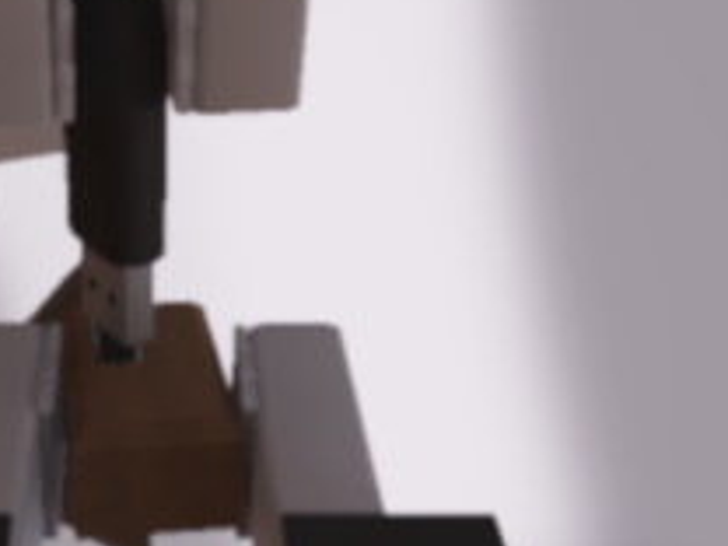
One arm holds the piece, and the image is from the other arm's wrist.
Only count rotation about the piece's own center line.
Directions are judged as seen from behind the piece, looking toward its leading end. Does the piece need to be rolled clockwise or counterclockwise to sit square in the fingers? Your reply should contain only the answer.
clockwise
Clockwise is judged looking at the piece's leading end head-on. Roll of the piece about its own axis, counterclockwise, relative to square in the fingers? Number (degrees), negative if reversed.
-22
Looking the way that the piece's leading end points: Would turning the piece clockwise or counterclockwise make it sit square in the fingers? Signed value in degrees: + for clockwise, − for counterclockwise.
22
